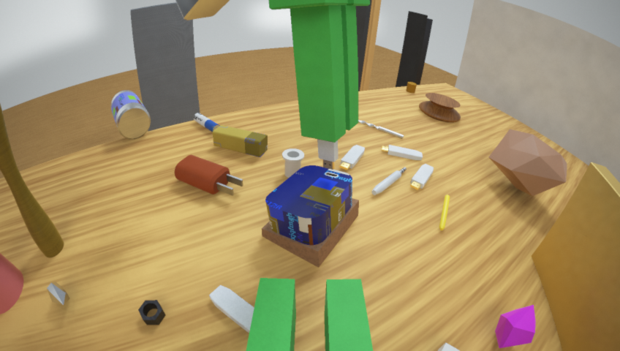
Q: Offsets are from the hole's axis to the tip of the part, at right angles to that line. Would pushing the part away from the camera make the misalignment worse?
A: No
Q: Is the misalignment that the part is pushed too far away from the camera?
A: No
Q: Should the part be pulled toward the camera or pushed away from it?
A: pushed
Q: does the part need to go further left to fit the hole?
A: no
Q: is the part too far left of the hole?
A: yes
